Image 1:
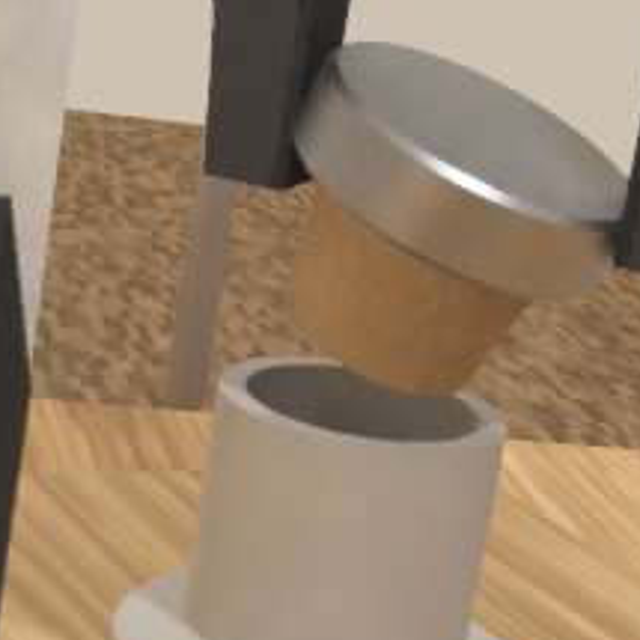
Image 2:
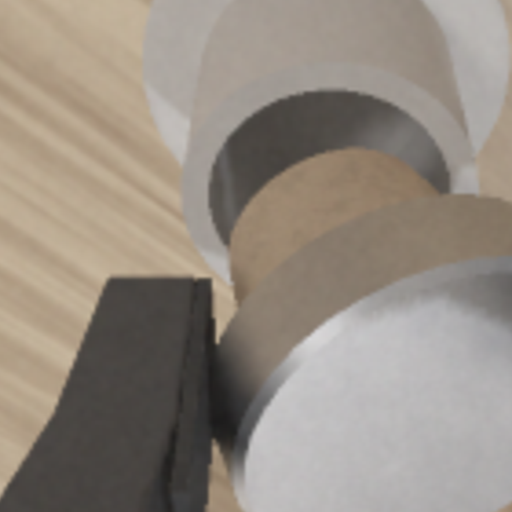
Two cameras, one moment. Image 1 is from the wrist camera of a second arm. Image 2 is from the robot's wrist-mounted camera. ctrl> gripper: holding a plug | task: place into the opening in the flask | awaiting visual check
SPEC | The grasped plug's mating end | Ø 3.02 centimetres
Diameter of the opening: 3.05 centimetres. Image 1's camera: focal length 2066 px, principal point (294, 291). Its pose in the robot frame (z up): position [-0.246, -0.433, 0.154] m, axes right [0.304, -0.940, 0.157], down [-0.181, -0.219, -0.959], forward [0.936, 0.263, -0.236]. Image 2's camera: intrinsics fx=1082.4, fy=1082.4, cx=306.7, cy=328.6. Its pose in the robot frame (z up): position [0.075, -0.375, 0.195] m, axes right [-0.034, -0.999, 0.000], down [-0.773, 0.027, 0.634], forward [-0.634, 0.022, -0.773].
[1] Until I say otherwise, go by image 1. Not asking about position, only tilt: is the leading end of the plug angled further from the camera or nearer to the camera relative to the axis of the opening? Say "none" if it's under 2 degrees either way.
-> further
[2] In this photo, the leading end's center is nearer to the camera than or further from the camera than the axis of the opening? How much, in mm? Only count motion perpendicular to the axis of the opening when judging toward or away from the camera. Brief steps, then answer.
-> Image 1: leading end at (375, 335), opening at (362, 401)
Image 2: leading end at (331, 239), opening at (329, 200)
Let g be the gap along the axis, d the offset away from image 1's camera, and s the offset to the right in image 1
s ≈ 0.1 mm
In image 1 it looks 8.5 mm out along the axis: 0.96 g + 0.28 d = 8.5
In image 2 it looks 4.7 mm out along the axis: 0.54 g - 0.82 d - 0.19 s = 4.7
Solving: g = 8.8 mm, d = 0.1 mm
Answer: further, 0.1 mm
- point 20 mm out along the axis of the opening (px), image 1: (389, 250)
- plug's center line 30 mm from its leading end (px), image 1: (483, 135)
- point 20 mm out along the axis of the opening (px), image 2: (332, 297)
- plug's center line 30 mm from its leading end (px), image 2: (432, 420)
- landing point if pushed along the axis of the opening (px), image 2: (329, 199)
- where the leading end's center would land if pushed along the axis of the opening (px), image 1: (363, 401)
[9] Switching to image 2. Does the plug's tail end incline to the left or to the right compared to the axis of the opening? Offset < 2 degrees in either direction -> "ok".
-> right
